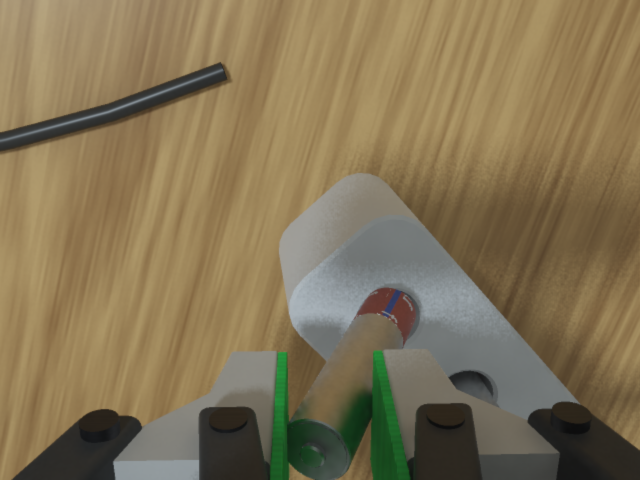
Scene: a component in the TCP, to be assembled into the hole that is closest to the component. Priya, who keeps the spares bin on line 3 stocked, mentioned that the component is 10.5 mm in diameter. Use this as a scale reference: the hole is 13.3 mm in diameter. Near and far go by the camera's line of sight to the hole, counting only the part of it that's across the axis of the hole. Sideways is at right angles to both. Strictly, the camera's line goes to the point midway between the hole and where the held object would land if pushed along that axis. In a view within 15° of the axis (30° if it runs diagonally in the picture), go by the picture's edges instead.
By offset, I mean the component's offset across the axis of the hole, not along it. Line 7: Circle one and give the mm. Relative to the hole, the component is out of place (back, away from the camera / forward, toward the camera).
Forward, toward the camera, 6 mm

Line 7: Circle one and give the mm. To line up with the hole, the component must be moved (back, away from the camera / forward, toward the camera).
Back, away from the camera, 6 mm

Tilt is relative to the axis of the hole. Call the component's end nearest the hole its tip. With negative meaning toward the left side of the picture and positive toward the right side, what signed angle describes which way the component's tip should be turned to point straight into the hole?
-25°

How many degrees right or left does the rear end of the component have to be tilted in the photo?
25° right.
